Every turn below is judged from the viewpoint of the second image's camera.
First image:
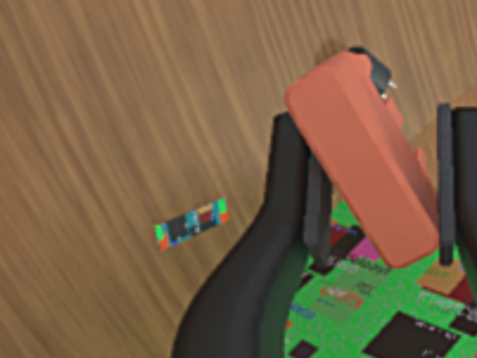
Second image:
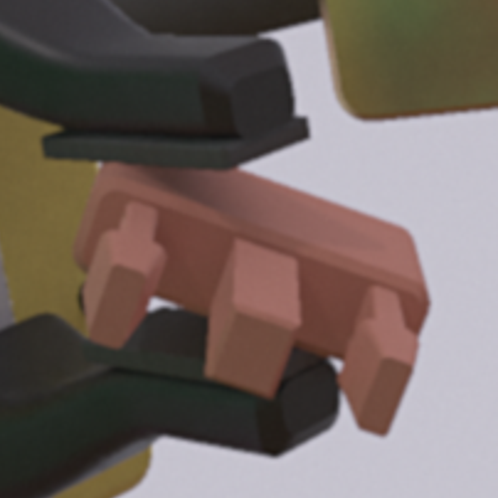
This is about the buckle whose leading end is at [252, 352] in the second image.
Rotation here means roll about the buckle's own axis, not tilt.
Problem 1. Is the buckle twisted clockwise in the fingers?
yes
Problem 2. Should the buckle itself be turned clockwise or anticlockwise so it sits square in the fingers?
anticlockwise
